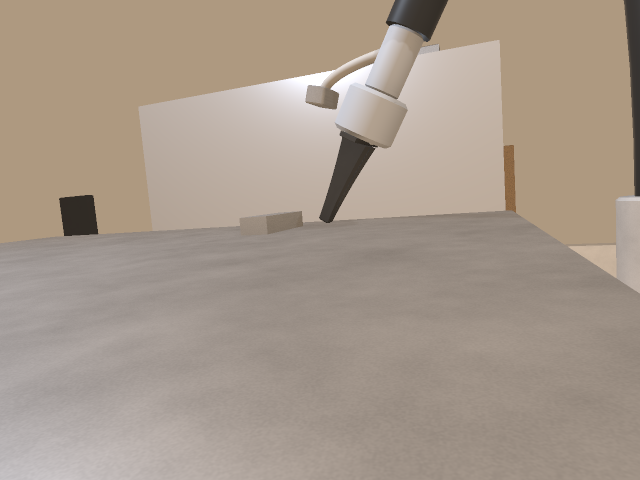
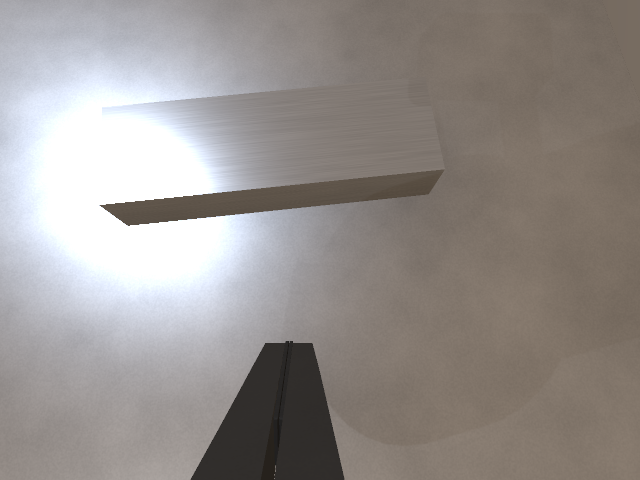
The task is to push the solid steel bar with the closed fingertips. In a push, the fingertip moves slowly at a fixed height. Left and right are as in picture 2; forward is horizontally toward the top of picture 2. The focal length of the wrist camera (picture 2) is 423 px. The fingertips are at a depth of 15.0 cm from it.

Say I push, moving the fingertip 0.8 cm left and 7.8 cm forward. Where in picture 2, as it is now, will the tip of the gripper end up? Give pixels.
[274, 159]

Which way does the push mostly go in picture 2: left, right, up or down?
up

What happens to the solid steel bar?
It slides along with almost no turn.

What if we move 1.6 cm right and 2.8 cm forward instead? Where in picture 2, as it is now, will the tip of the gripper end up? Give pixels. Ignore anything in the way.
[332, 280]

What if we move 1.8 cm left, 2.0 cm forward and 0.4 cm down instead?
[242, 303]

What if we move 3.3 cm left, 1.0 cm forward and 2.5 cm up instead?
[176, 324]

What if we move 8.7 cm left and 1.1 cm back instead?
[36, 391]

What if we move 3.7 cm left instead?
[186, 359]

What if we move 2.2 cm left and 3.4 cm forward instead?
[232, 265]
